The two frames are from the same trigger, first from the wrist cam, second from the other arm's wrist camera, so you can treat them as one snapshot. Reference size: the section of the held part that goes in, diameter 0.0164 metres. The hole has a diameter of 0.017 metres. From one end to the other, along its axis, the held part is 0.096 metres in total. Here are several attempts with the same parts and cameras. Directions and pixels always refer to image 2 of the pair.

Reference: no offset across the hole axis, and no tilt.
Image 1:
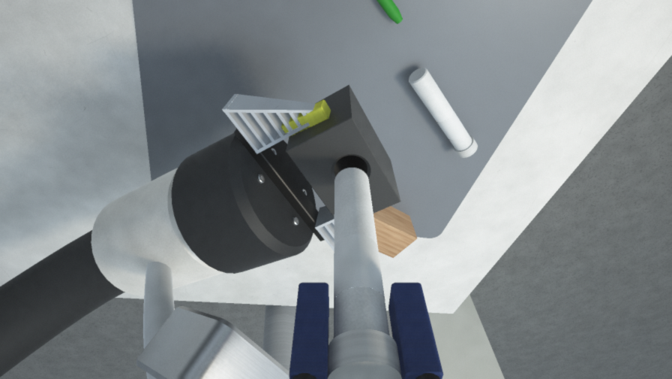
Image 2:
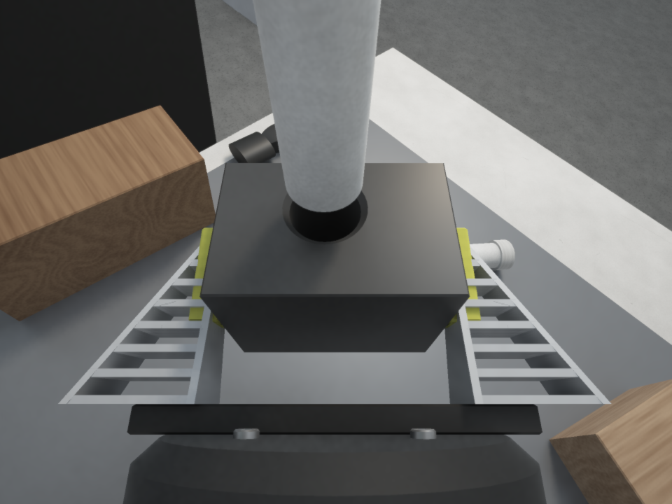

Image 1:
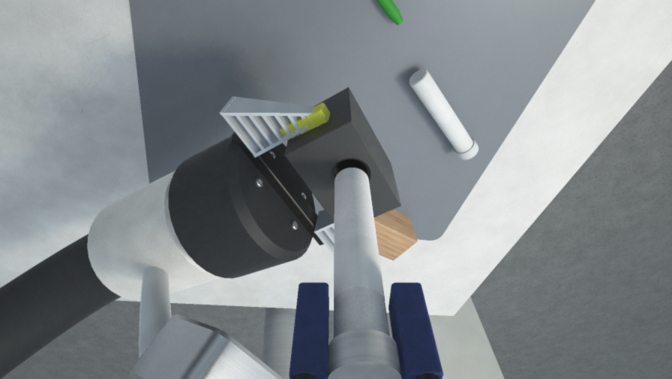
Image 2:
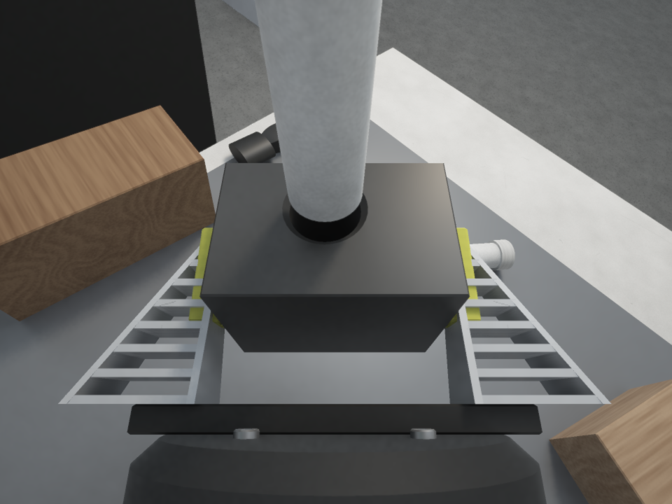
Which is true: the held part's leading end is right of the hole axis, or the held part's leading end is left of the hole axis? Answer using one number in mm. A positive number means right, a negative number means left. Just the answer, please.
0
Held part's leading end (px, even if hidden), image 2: [325, 193]

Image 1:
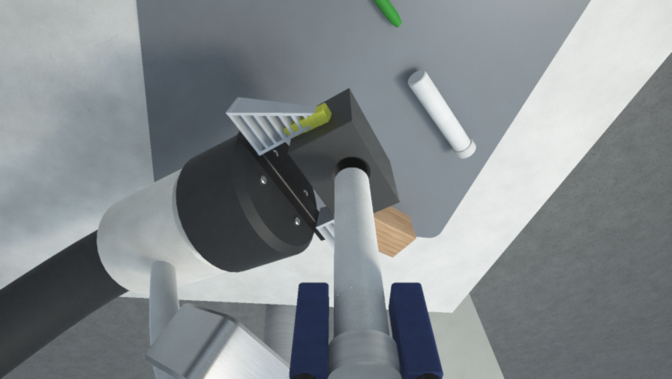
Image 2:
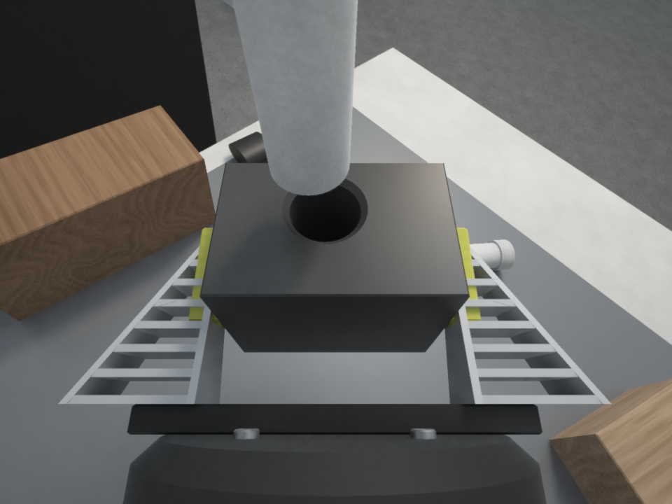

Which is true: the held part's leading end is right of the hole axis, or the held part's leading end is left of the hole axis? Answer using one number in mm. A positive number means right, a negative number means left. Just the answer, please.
-3
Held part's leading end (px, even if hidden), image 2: [309, 166]

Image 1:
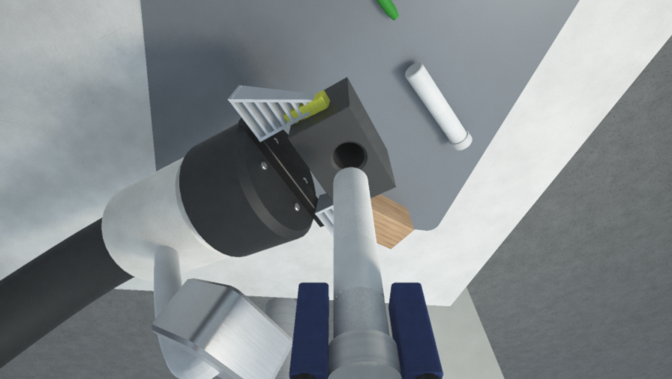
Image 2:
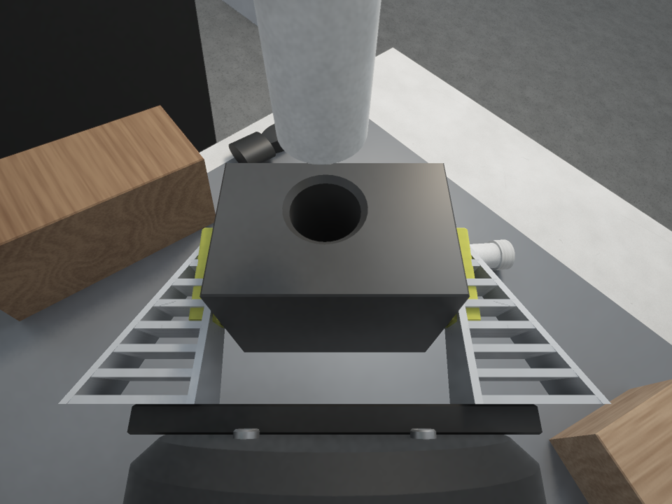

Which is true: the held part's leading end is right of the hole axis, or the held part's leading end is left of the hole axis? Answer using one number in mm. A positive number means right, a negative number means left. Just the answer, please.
0
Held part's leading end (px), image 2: [322, 134]

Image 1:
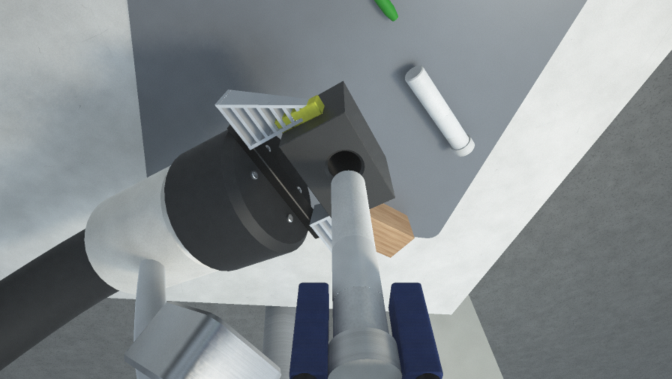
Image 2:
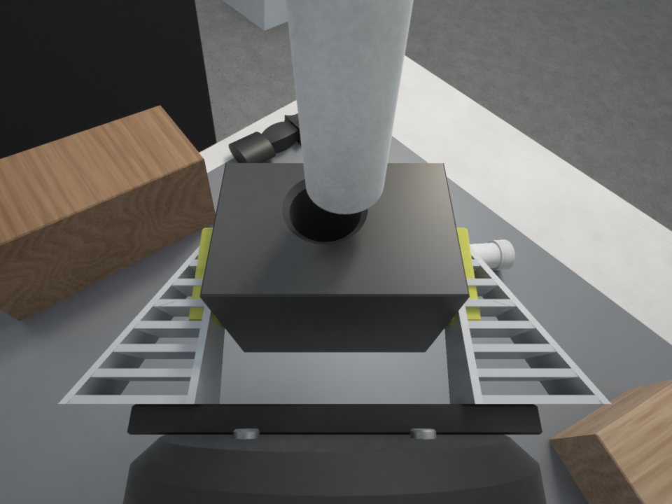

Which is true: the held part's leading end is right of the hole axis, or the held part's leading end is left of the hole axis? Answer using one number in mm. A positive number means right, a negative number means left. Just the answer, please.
+4
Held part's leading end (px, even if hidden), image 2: [344, 185]
